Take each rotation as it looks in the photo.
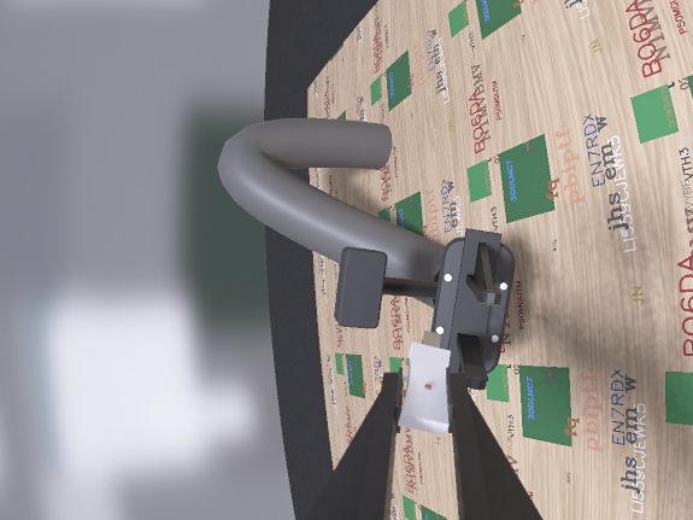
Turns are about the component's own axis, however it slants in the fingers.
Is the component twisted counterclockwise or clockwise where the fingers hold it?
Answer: clockwise
